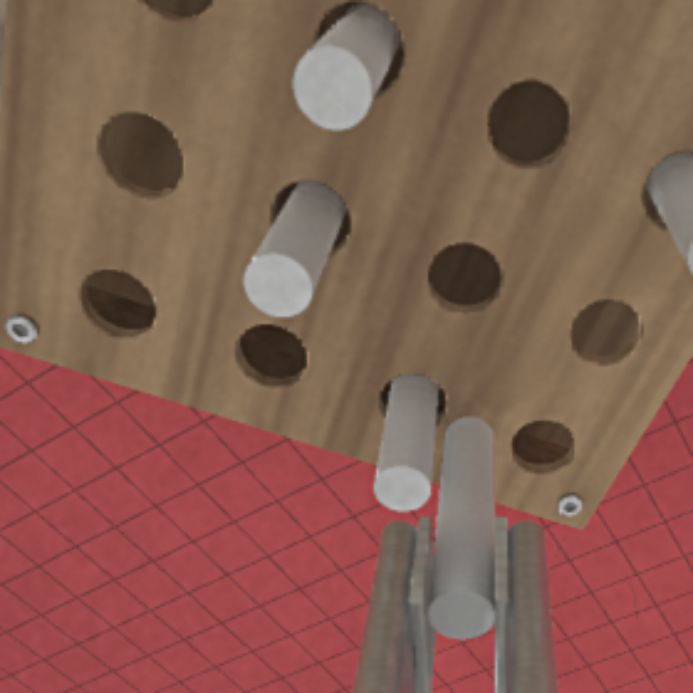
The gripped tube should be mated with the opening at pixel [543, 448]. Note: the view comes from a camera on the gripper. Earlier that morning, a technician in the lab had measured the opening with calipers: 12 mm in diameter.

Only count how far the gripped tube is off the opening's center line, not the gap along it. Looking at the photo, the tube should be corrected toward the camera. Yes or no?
No
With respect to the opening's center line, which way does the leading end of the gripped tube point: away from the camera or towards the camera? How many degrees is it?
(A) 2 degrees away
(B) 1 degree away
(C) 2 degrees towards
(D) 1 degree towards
A
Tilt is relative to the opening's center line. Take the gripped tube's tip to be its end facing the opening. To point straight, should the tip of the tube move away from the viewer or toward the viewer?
toward
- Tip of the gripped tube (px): [469, 435]
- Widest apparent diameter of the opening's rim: 64 px
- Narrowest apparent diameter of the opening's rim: 52 px
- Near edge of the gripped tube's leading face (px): [468, 416]
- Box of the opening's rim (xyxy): [511, 421, 575, 473]
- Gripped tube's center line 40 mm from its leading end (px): [462, 590]
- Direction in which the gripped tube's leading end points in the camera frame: [0.00, -0.55, 0.84]
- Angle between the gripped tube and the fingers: 0 degrees
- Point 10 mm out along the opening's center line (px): [546, 480]
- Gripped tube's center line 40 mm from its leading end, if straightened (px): [466, 599]
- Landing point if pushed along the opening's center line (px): [469, 422]
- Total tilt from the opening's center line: 3 degrees
